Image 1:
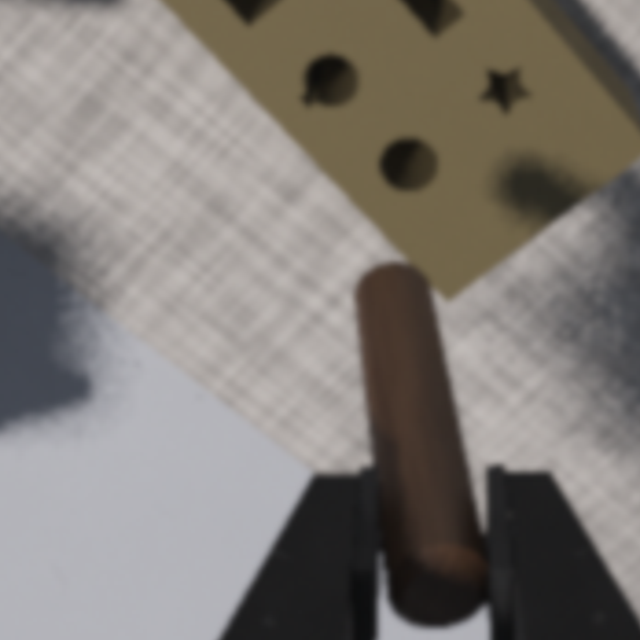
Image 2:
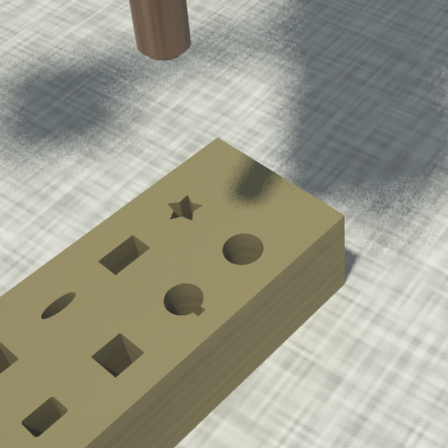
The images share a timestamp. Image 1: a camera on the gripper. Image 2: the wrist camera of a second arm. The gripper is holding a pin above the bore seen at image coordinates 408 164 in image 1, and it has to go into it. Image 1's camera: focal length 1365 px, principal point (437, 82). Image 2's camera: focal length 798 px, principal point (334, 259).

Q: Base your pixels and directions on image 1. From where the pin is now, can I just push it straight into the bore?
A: Not yet. Swing the pin's rear end 6.1° left and 2.7° closer to the camera, pivoting on its tip. Move the pin 1.7 mm right and 8.1 mm farther from the camera. Then slide it straight in.
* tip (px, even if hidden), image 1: (392, 289)
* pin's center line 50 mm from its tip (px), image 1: (441, 595)
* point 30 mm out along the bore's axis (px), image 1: (406, 249)
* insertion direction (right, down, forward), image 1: [-0.01, -0.34, 0.94]
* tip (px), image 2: (164, 50)
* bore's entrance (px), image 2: (243, 249)
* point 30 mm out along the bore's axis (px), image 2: (228, 154)
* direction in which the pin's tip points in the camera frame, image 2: [-0.02, 0.71, 0.70]
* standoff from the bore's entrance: 57.2 mm
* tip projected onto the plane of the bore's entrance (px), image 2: (208, 258)
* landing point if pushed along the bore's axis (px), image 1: (399, 117)
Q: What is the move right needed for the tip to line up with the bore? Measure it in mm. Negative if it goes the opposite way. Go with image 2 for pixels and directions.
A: 8.3
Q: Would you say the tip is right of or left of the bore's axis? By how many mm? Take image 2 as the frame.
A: left, 8.3 mm
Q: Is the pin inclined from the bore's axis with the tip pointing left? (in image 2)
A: yes
